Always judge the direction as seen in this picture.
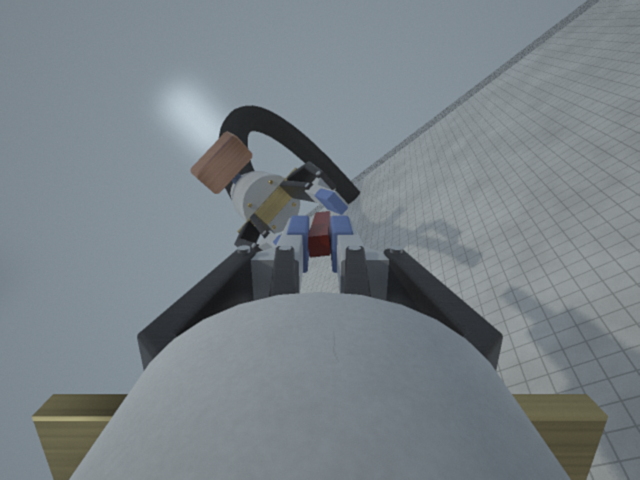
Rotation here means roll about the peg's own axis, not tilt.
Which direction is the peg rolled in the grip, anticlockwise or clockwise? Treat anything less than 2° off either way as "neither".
Anticlockwise
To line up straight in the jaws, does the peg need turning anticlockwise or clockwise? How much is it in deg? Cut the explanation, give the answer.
Clockwise, 7°
